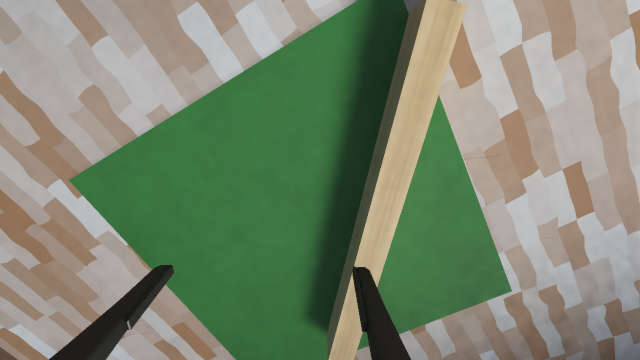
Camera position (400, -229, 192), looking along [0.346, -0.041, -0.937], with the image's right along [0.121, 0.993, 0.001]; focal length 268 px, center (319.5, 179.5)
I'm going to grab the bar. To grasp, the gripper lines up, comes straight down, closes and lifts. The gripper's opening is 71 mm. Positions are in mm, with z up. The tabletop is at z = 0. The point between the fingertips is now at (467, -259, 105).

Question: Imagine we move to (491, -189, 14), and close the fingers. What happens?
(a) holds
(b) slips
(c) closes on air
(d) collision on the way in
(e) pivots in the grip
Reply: a

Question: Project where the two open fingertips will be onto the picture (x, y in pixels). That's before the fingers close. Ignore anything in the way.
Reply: (339, 204) and (436, 205)
